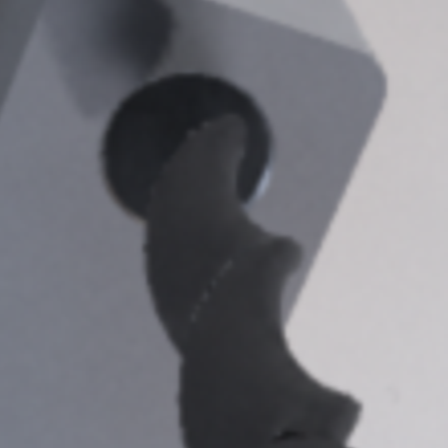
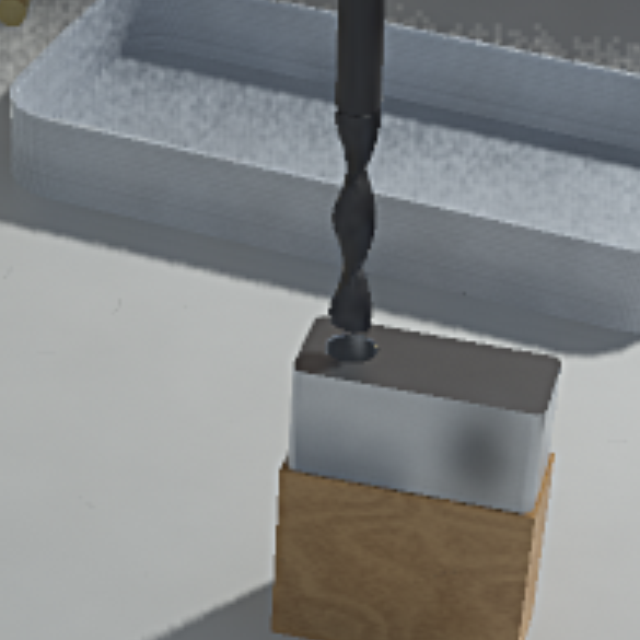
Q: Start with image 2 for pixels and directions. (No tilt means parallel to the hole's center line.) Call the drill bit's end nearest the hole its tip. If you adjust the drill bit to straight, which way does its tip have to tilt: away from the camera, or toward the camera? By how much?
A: Toward the camera, 2 degrees
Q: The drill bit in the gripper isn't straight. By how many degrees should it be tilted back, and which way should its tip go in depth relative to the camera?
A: 2°, tip toward the camera
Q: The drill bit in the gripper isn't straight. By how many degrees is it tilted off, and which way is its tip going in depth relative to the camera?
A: 2°, tip away from the camera
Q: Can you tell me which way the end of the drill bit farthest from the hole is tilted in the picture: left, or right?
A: Left
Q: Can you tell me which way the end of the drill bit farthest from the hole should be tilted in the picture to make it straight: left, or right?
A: Right
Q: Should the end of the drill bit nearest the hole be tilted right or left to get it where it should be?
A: left
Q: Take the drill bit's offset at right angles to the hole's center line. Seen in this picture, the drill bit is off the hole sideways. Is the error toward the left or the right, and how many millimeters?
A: Toward the left, 0.9 mm
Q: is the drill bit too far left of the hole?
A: yes
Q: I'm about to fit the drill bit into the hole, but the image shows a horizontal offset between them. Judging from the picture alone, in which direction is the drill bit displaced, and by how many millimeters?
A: Left, 0.9 mm.
